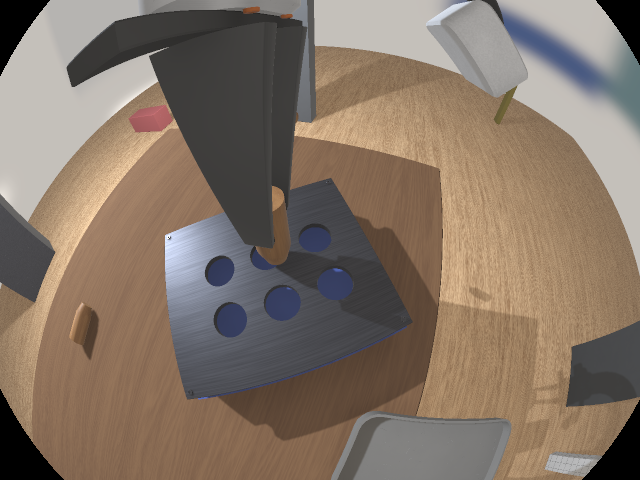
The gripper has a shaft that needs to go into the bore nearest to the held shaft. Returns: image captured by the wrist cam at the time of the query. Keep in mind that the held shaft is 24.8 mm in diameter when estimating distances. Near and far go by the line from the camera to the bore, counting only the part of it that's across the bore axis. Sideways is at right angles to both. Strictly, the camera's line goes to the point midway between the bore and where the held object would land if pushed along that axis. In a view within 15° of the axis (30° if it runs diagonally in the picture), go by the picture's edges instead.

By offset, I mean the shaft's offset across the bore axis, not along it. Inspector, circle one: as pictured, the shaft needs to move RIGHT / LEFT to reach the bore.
Left
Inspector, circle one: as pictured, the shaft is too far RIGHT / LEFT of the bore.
Right
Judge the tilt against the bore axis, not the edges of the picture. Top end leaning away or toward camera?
away
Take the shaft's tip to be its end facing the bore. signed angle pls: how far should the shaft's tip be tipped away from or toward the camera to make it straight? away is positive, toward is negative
+7°
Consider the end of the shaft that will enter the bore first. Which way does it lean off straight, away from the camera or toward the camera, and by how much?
Toward the camera, 7°
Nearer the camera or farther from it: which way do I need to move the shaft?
Farther from it.
